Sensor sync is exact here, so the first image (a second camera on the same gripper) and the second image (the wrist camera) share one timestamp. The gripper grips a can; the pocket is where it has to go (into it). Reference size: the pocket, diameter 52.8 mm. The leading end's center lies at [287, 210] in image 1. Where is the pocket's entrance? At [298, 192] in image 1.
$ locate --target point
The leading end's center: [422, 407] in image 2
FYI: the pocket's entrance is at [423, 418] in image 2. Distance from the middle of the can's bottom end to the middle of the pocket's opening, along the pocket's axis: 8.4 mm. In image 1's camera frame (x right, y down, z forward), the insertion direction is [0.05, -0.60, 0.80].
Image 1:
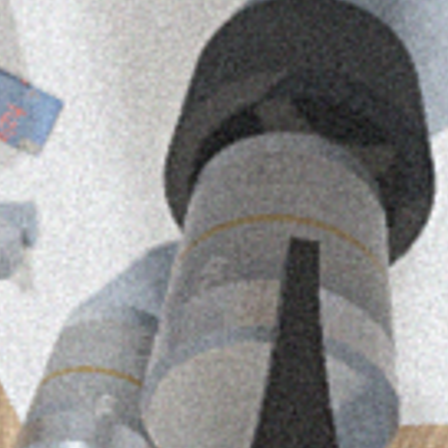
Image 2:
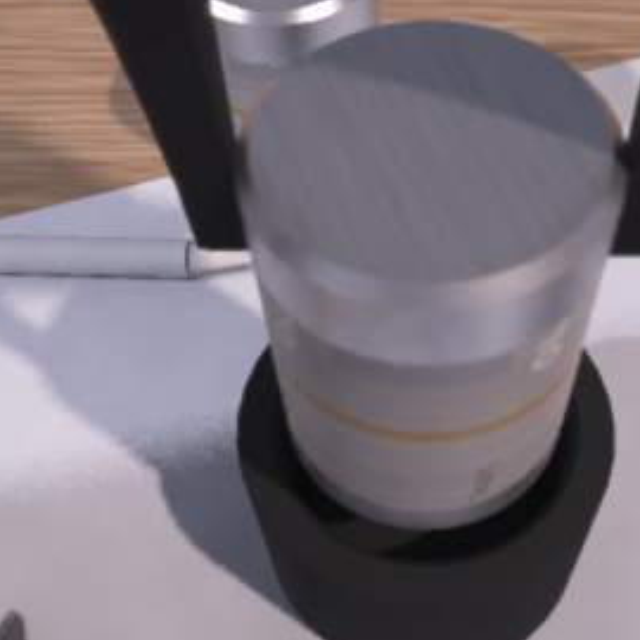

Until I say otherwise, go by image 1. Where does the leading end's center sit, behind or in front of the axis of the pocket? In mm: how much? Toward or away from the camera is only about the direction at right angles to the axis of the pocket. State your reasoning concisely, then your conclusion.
Image 1: leading end at [287, 210], pocket at [298, 192]
Image 2: leading end at [422, 407], pocket at [423, 418]
Let g be the gap along the axis, d the offset away from image 1's camera, and s the offset to the right in image 1
s ≈ -2.4 mm
In image 1 it looks 4.4 mm out along the axis: 0.58 g + 0.81 d + 0.01 s = 4.4
In image 2 it looks -0.2 mm across the axis (right is positive): 0.99 d - 0.16 s = -0.2
Solving: g = 8.5 mm, d = -0.6 mm
Answer: In front, 0.6 mm
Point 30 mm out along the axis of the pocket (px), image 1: [293, 272]
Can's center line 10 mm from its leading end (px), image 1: [285, 236]
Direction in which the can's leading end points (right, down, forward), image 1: [0.05, -0.60, 0.80]
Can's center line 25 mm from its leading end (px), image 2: [424, 325]
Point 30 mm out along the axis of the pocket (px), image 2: [425, 324]
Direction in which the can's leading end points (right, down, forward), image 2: [0.05, 0.54, 0.84]
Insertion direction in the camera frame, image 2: [0.05, 0.54, 0.84]
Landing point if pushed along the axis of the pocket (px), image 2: [422, 430]
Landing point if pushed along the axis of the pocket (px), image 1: [289, 190]
